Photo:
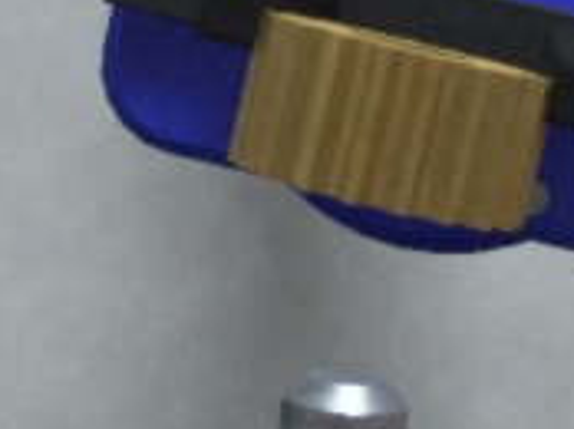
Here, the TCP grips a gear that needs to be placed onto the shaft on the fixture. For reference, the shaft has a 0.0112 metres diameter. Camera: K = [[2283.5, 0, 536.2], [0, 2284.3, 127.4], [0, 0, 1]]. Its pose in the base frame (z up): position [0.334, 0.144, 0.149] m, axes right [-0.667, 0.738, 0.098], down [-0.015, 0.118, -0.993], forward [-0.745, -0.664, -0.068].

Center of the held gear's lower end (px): [375, 193]
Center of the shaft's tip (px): [347, 377]
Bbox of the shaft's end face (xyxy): [306, 369, 388, 386]
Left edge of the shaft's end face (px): [306, 374]
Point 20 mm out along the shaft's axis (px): [369, 150]
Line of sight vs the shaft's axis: 79 deg
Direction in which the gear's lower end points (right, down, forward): [-0.24, 0.97, 0.06]
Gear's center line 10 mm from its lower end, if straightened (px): [385, 85]
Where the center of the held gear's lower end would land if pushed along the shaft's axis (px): [360, 354]
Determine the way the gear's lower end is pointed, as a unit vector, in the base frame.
[0.10, -0.10, -0.99]
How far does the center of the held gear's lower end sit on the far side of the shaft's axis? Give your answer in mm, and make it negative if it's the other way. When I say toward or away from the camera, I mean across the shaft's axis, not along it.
12
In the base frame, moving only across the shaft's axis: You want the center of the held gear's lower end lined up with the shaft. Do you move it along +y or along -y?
+y
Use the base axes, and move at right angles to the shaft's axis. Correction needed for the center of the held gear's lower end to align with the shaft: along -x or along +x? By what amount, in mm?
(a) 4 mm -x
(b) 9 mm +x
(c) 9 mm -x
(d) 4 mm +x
b
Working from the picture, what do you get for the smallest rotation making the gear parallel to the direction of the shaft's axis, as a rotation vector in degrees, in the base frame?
[6, 6, 0]
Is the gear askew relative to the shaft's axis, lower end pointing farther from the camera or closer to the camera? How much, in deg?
0 deg
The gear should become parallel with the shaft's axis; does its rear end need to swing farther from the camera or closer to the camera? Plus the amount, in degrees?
0 deg
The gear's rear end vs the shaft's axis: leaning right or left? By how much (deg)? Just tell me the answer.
Right, 8 deg
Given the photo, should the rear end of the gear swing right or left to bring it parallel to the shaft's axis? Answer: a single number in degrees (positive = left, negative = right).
8
